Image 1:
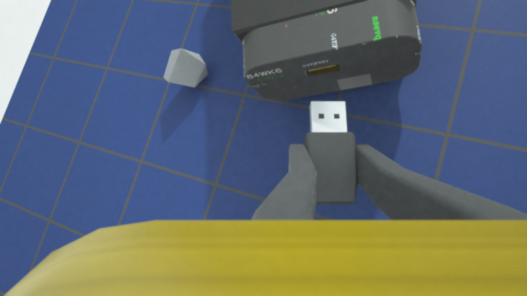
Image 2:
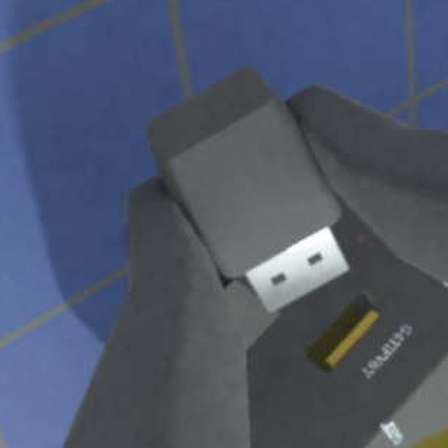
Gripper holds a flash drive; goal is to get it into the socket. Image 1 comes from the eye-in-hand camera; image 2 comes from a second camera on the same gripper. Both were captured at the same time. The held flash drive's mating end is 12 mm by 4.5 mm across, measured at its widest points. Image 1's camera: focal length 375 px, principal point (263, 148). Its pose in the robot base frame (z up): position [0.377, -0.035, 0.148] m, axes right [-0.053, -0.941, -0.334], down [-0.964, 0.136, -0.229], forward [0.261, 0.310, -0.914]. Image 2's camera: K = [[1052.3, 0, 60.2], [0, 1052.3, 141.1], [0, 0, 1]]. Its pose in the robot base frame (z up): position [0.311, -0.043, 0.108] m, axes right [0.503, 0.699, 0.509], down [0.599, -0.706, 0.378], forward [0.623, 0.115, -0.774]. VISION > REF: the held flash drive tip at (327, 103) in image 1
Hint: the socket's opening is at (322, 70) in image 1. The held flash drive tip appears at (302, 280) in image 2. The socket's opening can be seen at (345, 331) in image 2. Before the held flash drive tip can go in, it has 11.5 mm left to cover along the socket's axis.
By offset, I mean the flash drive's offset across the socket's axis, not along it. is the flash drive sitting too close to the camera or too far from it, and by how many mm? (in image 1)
too far from the camera, 2.5 mm

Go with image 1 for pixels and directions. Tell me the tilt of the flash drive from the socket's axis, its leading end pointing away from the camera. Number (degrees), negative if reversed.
2

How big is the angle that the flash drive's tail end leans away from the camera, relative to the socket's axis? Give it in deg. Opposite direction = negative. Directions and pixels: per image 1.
-2

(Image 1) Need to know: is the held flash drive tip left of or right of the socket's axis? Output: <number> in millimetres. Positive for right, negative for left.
0.4

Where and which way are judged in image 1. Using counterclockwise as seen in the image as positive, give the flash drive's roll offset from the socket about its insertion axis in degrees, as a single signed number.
-20

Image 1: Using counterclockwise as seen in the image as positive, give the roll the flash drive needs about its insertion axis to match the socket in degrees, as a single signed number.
20
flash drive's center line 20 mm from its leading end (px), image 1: (329, 158)
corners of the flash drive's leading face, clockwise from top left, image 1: (311, 100), (345, 100), (342, 105), (309, 105)
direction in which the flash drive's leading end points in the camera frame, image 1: [0.00, -0.96, 0.28]
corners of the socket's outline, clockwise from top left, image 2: (362, 289), (389, 307), (328, 374), (302, 355)
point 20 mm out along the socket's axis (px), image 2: (293, 254)
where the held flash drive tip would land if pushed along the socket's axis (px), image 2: (332, 322)
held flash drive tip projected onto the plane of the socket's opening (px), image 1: (324, 73)

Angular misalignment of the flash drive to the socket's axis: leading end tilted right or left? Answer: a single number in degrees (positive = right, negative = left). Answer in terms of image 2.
-3

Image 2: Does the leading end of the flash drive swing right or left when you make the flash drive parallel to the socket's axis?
right
